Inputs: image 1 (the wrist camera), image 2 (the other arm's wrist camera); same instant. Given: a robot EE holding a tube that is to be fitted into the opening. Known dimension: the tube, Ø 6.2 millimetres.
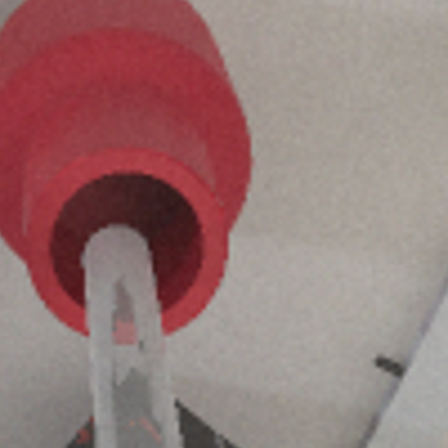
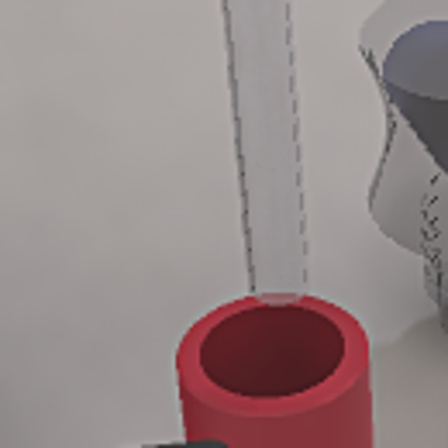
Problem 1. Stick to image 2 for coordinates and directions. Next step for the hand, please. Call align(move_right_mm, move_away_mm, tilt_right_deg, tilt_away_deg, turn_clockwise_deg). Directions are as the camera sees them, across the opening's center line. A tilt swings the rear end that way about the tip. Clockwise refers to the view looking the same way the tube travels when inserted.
align(-1.3, -0.7, 0, 0, 0)

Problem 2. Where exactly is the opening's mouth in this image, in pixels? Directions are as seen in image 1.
(126, 247)

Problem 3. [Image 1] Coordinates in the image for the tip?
(116, 258)

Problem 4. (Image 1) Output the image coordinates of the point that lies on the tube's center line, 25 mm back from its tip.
(125, 329)

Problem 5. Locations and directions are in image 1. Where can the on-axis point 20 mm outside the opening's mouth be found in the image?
(134, 301)

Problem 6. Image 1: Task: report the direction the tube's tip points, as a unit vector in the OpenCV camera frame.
[0.03, -0.29, 0.96]

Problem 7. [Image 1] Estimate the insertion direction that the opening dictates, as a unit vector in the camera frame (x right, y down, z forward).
[0.03, -0.30, 0.95]

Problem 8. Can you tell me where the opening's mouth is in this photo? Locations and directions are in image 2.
(272, 350)

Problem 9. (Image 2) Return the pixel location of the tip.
(279, 285)

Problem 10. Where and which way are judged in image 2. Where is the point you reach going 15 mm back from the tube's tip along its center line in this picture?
(269, 161)

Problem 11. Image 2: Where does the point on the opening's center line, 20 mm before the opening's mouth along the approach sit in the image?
(257, 188)

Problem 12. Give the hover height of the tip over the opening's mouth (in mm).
8 mm

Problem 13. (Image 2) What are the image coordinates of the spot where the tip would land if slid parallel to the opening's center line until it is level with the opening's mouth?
(284, 344)

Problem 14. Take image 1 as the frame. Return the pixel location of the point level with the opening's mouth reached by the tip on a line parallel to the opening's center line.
(114, 238)

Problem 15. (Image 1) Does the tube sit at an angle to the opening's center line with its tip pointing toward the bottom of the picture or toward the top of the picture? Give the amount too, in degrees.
0°
